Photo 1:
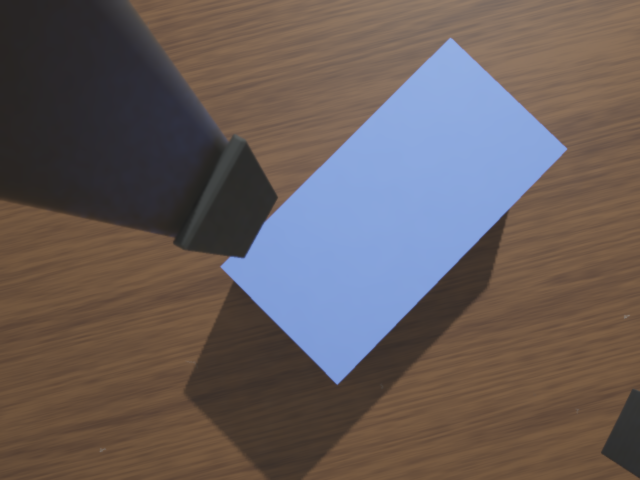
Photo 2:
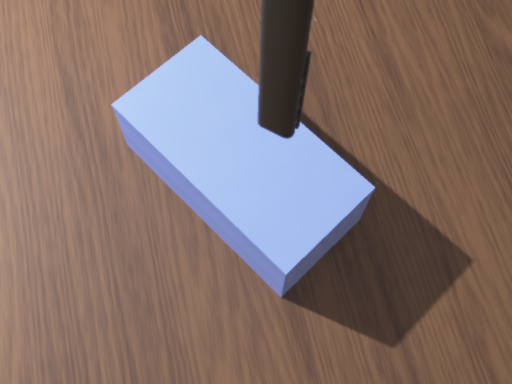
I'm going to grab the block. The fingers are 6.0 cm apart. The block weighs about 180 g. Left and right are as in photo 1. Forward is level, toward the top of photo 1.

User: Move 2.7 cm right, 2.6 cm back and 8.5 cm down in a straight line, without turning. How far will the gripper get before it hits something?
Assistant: About 8.8 cm
